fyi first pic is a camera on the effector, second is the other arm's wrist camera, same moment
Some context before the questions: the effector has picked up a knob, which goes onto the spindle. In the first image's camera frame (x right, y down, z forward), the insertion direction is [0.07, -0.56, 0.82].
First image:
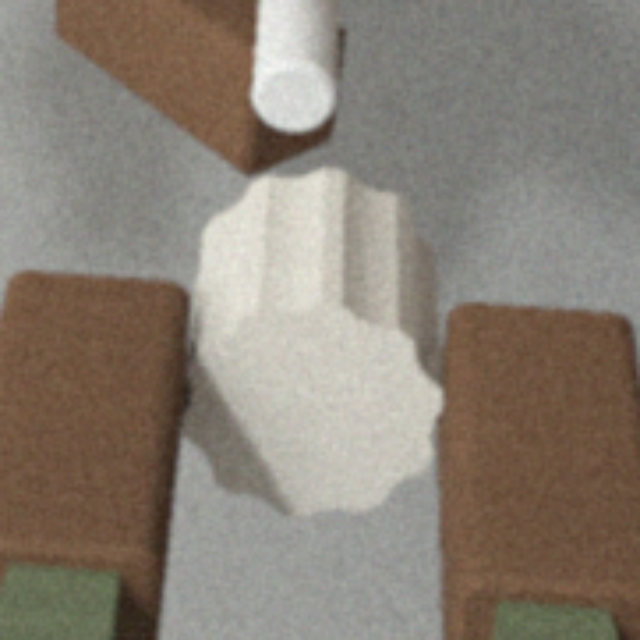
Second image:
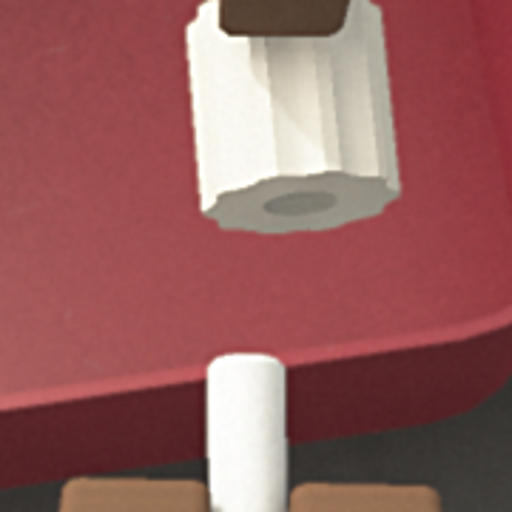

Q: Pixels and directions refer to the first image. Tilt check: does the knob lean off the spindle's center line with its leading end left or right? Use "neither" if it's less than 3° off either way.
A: neither

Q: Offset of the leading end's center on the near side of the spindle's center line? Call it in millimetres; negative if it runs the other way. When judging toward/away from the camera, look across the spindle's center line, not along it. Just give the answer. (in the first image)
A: -4.5

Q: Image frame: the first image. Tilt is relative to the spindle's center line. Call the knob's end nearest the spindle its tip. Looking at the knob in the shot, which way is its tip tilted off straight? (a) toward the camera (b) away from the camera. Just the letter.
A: b

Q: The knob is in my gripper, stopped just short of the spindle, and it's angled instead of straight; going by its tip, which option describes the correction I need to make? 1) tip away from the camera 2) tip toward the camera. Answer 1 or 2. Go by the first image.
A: 2
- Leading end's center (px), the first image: [316, 272]
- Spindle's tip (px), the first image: [294, 99]
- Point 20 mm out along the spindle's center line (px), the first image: [284, 280]
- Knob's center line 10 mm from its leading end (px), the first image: [313, 364]
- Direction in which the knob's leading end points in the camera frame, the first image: [0.07, -0.50, 0.86]
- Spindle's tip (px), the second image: [246, 363]
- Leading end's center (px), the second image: [300, 203]
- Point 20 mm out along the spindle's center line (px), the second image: [242, 105]
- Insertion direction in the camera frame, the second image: [0.00, 0.98, -0.21]
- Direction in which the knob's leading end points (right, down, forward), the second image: [0.07, 0.97, -0.21]
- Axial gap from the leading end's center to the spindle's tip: 12.9 mm
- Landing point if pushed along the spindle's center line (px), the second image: [304, 369]
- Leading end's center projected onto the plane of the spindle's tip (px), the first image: [320, 158]

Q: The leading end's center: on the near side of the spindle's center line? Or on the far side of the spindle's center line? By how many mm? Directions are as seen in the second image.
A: 2.3 mm to the far side

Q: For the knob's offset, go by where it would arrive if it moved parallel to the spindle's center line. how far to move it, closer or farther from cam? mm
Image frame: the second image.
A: closer, 2.3 mm
